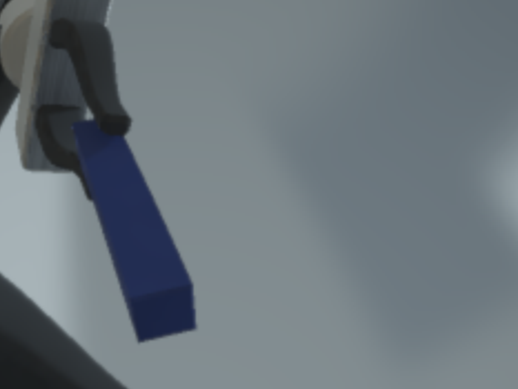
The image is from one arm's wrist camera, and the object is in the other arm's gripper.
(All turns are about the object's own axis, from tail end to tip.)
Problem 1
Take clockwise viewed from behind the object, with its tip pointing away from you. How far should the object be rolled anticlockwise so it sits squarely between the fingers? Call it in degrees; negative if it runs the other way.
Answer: +20
